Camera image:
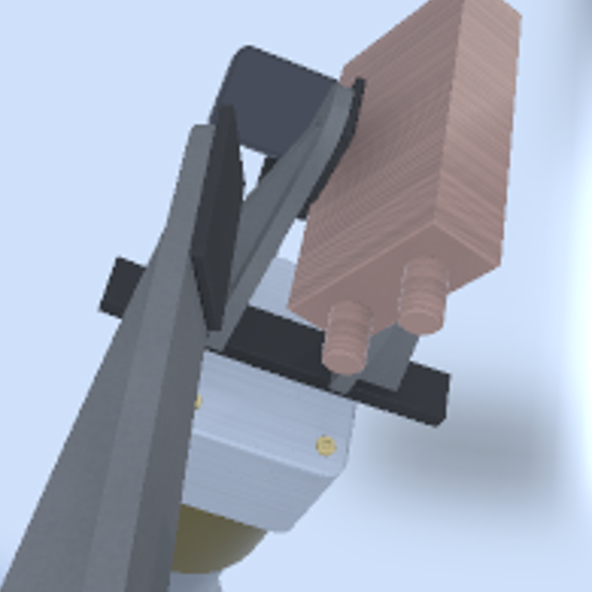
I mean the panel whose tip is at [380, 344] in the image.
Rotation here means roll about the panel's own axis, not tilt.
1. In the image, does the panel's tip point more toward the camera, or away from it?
toward
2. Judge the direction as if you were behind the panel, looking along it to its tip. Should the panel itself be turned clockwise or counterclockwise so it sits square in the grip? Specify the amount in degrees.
19° clockwise
